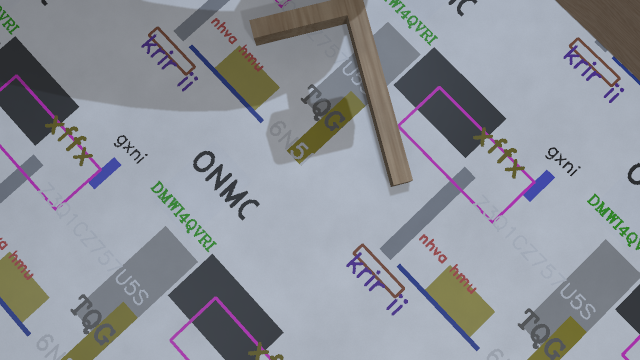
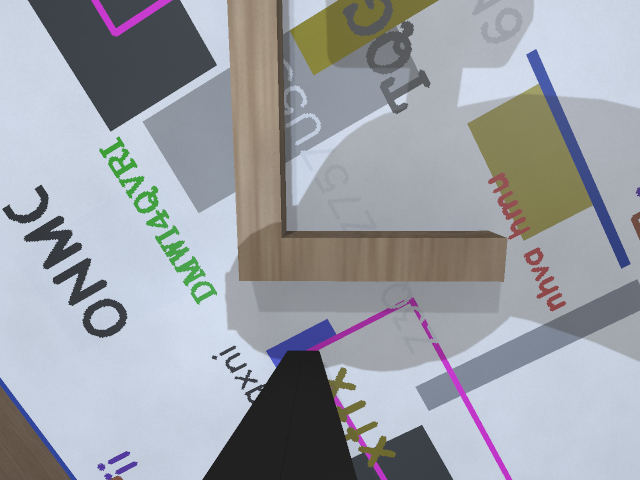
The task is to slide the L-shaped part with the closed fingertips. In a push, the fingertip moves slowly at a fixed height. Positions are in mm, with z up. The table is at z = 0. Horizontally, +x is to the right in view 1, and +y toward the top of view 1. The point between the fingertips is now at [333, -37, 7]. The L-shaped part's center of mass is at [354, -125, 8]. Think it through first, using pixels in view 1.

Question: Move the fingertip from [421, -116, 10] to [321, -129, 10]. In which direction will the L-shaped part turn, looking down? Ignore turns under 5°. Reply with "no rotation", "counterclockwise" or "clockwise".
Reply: Center of mass: [350, 67]
Path: [434, 55] to [309, 71]
The line of the push goes through the center of mass.
That leaves almost no lever to turn it.
Answer: no rotation
